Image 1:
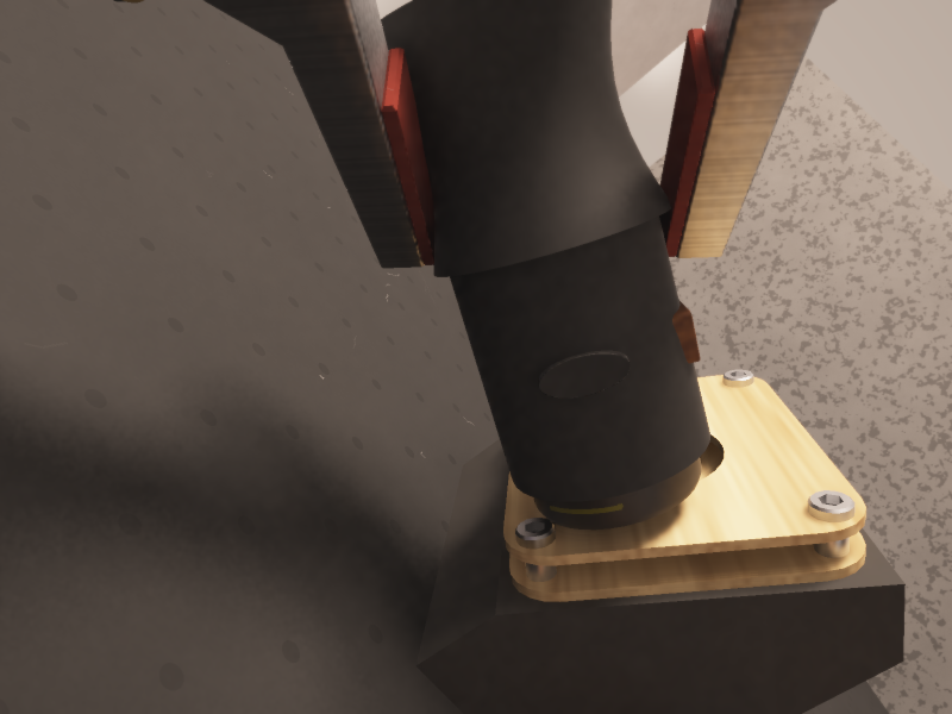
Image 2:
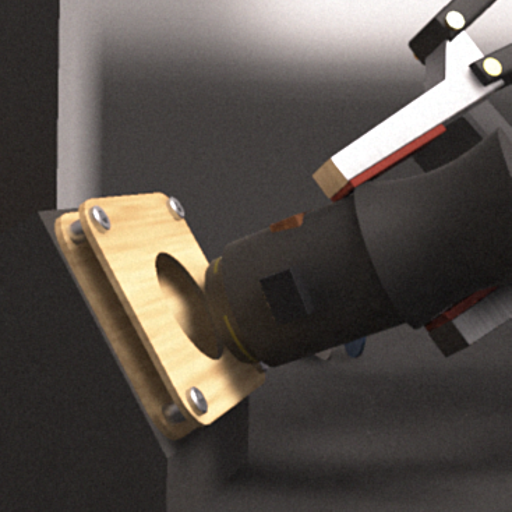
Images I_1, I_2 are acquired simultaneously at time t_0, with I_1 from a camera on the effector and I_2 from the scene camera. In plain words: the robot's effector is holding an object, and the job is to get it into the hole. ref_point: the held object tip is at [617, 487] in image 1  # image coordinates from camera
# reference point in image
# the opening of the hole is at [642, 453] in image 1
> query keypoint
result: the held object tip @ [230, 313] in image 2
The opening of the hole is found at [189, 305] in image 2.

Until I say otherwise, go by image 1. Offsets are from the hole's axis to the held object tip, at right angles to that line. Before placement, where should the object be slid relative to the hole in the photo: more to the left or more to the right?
It should be slid more to the right.
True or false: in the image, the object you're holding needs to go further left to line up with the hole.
False
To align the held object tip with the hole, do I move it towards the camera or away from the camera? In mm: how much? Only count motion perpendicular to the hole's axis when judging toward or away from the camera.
17.3 mm away
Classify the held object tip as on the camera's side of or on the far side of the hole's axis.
Camera's side
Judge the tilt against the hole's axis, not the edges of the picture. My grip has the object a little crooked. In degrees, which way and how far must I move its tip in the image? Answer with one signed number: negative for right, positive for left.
8°
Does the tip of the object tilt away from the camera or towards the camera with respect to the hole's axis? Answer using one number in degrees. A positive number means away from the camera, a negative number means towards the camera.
-3
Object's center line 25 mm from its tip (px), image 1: [579, 347]
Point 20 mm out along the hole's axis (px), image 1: [632, 354]
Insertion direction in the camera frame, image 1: [0.16, 0.94, 0.30]
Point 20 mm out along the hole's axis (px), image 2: [260, 266]
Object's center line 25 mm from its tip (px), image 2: [320, 279]
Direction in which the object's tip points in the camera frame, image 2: [-0.83, 0.37, 0.42]
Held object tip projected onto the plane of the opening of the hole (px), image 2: [220, 318]
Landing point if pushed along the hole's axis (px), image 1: [619, 502]
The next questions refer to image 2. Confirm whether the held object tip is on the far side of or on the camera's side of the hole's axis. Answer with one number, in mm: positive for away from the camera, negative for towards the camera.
16.8
